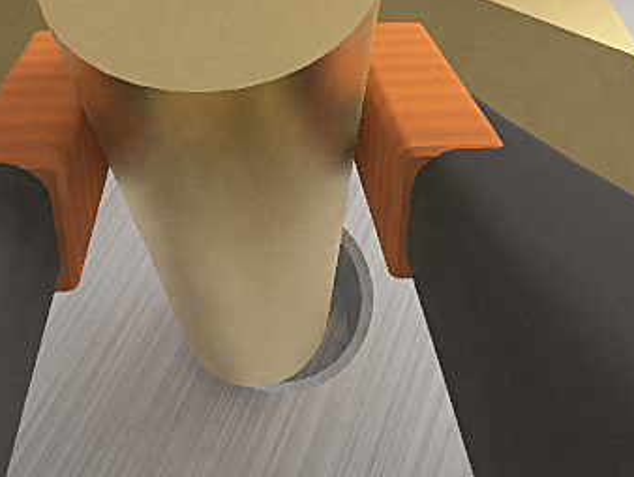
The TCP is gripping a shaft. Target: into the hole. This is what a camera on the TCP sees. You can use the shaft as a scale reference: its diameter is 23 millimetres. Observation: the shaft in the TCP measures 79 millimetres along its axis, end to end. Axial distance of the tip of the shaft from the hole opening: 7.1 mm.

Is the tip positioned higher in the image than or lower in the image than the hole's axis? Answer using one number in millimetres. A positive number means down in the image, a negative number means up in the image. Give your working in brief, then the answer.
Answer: Tip at (254, 304), hole at (281, 288)
Gap along the axis ≈ 7.1 mm
Pushed straight in, it lands at (253, 315)
Its miss has a component of 26.9 px down in the image
Scale that way ≈ 6.35 px/mm
Offset = 26.9 / 6.35 = 4.2 mm
Final answer: 4.2
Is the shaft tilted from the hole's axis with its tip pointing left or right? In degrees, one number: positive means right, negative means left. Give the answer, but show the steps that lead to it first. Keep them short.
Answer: Tip at (254, 304)
50 mm back along its center line: (235, 154)
If it were straight, that would be at (260, 177)
The difference has a component of 25.0 px left
At about 10.22 px/mm, that's 25.0 / 10.22 = 2.4 mm
Its tail end leans asin(2.4 / 50) = 3° that way, so its tip points right
Final answer: 3
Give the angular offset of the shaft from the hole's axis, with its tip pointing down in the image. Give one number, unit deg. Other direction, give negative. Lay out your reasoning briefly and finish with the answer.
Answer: Tip at (254, 304)
50 mm back along its center line: (235, 154)
If it were straight, that would be at (260, 177)
The difference has a component of 24.0 px up in the image
At about 9.58 px/mm, that's 24.0 / 9.58 = 2.5 mm
Its tail end leans asin(2.5 / 50) = 3° that way, so its tip points down in the image
Final answer: 3
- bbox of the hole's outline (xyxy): [199, 209, 363, 380]
